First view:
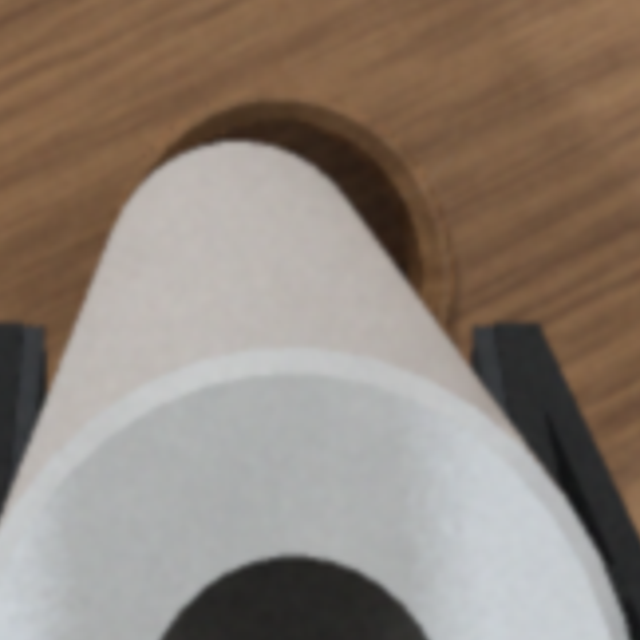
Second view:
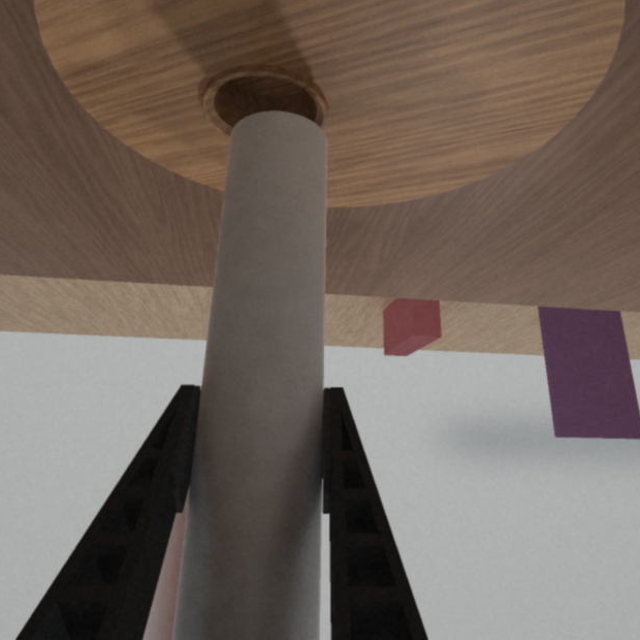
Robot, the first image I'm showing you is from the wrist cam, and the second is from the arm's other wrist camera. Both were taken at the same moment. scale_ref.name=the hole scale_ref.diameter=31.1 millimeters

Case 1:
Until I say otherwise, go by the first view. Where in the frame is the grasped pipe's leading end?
[238, 287]
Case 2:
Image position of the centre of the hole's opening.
[280, 271]
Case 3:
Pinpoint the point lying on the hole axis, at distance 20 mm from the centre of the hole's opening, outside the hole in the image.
[289, 282]
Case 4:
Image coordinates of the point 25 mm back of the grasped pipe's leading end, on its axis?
[243, 326]
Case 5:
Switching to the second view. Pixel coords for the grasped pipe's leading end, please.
[279, 143]
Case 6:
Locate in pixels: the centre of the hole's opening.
[265, 114]
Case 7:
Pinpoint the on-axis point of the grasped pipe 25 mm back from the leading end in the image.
[274, 218]
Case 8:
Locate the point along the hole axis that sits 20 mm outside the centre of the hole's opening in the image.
[260, 173]
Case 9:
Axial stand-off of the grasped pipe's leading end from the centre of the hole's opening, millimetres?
10 mm
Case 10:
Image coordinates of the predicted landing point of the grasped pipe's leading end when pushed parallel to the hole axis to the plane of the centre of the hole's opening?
[281, 113]
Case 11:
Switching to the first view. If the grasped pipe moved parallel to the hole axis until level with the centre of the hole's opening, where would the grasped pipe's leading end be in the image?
[236, 281]
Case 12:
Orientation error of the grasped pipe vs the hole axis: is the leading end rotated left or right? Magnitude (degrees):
0°
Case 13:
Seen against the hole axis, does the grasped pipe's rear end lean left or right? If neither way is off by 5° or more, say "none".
none
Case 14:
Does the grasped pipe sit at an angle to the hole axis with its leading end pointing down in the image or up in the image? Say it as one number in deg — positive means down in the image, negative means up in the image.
-4
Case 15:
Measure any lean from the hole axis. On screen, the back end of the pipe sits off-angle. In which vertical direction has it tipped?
Down
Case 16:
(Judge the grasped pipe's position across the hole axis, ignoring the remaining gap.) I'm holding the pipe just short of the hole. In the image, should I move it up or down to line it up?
up
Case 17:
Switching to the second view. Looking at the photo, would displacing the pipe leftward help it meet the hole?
Yes
